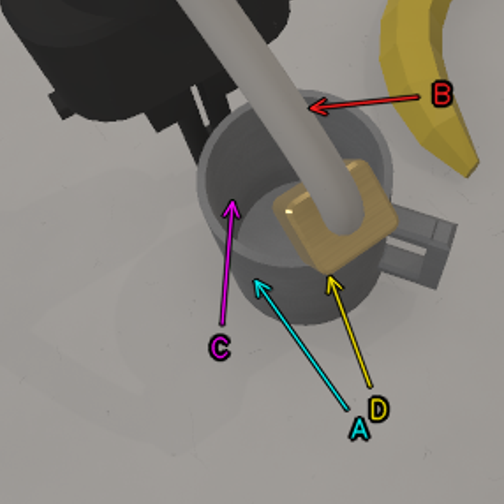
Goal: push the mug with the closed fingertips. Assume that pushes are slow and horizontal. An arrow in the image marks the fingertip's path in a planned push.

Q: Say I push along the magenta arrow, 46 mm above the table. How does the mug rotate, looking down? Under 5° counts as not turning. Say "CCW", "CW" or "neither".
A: CW
